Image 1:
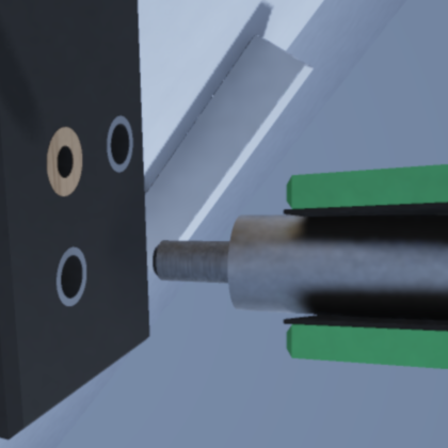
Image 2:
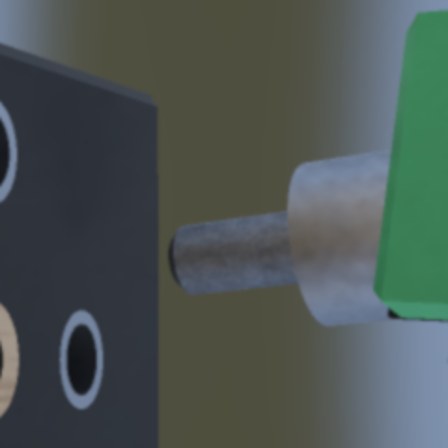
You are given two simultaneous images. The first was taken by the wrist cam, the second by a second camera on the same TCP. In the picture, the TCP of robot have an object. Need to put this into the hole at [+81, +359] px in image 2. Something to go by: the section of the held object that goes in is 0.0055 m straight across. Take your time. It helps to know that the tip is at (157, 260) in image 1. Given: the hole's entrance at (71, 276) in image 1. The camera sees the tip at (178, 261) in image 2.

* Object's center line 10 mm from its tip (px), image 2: (304, 245)
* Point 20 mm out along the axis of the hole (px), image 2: (328, 366)

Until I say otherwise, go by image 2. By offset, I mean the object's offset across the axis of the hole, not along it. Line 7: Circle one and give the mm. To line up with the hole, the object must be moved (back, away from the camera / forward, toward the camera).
Back, away from the camera, 0.8 mm
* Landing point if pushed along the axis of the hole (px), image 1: (99, 255)
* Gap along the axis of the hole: 8.8 mm

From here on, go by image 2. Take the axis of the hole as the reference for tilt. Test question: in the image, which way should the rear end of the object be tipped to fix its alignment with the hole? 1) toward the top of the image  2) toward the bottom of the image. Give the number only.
2
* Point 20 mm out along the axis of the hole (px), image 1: (216, 291)

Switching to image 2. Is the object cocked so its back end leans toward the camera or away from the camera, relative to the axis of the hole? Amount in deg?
Toward, 1°
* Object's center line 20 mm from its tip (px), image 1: (315, 264)
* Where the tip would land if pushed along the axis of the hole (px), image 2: (76, 262)

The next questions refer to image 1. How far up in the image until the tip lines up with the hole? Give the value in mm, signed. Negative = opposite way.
-3.3

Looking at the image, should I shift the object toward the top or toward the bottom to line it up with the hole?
Shift it toward the bottom of the image.

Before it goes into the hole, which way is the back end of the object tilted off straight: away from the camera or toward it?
The back end is tilted 5° away from the camera.

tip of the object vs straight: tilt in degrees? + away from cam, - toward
-5°
